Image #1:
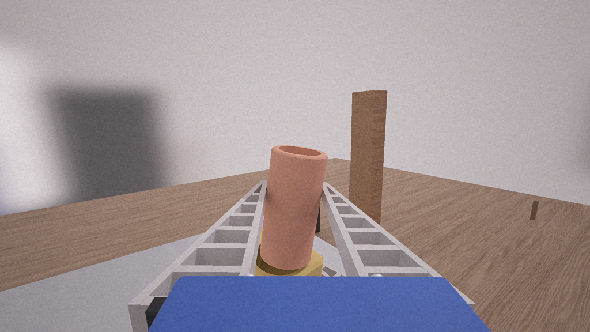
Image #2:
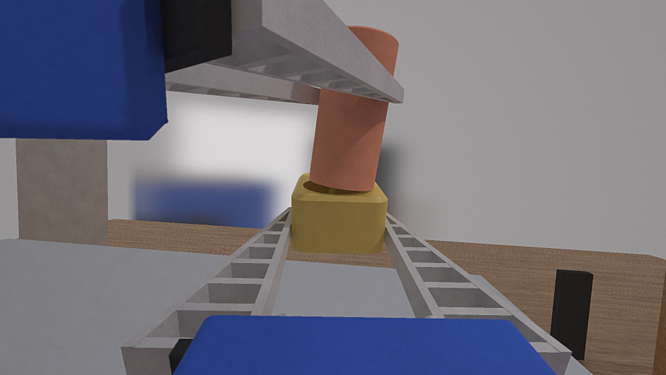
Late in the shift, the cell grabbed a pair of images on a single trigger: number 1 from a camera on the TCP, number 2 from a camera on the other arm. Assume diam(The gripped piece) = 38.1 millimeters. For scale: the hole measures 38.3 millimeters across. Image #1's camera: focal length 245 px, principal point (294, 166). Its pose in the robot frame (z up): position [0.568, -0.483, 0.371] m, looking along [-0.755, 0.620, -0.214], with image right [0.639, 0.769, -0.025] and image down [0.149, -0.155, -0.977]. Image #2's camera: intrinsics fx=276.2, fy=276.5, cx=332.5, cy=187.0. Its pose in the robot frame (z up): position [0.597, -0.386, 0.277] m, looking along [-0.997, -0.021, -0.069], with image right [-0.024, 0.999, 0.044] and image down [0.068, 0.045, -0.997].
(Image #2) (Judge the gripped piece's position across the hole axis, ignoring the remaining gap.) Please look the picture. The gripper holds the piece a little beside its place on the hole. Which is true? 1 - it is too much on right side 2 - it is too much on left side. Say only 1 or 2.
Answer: 1

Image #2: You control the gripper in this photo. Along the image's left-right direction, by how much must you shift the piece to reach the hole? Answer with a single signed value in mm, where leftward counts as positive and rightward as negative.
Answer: +3.6 mm

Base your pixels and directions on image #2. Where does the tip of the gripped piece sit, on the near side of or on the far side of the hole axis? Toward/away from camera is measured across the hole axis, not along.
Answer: Near side

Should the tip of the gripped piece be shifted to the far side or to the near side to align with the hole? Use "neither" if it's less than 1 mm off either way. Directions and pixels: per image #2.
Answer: Far side

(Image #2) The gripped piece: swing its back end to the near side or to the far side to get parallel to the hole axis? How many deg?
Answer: 4 degrees to the near side

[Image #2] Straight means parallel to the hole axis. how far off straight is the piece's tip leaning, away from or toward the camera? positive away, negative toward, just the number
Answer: -4°

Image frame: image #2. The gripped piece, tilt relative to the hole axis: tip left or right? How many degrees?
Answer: 6 degrees left

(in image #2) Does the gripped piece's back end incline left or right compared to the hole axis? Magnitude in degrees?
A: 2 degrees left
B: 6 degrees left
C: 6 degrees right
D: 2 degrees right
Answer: C
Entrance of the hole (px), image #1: (279, 255)
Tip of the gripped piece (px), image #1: (285, 253)
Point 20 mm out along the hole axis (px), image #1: (281, 233)
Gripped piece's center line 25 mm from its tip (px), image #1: (289, 222)
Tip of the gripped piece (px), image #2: (341, 182)
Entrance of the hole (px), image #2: (335, 185)
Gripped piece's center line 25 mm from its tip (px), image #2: (347, 140)
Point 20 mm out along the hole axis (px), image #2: (336, 152)
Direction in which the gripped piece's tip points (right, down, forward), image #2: [-0.14, 0.97, 0.19]
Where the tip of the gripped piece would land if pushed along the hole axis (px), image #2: (341, 186)
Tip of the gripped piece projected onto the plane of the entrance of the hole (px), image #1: (285, 255)
